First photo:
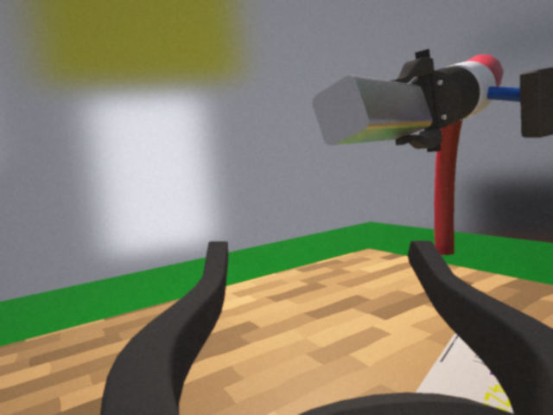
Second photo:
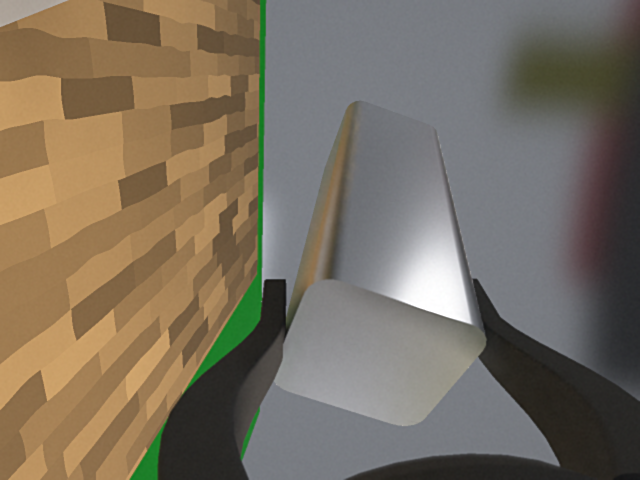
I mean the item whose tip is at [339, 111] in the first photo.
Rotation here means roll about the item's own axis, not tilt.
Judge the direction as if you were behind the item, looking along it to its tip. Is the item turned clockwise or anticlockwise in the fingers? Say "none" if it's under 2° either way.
Clockwise
